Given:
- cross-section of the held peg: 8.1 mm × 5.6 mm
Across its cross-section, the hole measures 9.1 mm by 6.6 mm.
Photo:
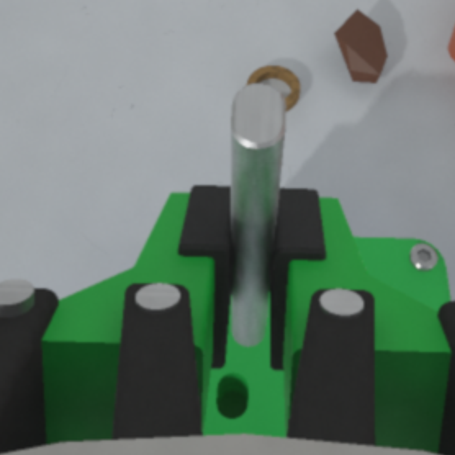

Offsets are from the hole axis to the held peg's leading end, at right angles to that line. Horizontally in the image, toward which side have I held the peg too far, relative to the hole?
The right.
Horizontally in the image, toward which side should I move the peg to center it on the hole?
The left.
